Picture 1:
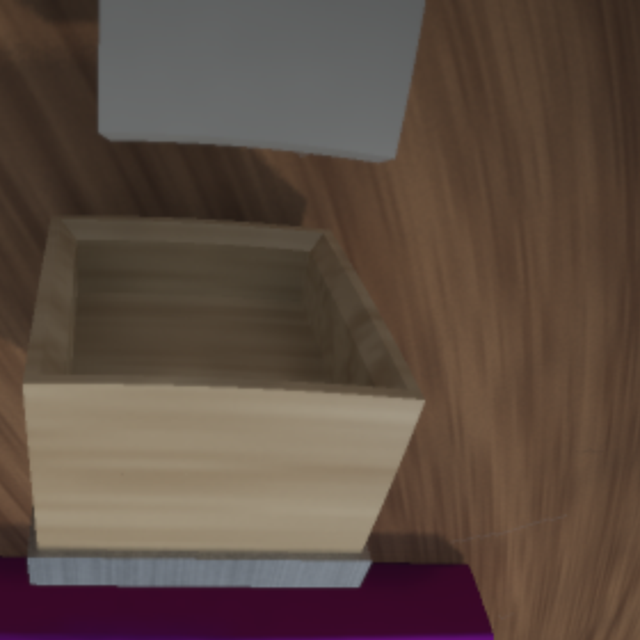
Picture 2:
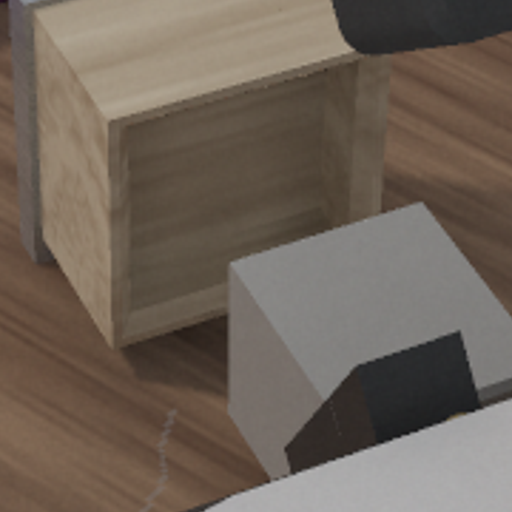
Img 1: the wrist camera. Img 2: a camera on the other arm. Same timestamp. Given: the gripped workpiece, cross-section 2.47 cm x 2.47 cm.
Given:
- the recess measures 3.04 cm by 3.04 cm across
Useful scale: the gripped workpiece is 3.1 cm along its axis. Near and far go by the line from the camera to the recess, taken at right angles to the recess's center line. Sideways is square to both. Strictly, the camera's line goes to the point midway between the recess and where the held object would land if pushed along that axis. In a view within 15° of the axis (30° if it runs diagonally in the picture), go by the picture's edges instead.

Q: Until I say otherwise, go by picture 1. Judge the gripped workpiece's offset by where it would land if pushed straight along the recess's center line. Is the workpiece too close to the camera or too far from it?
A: Too far
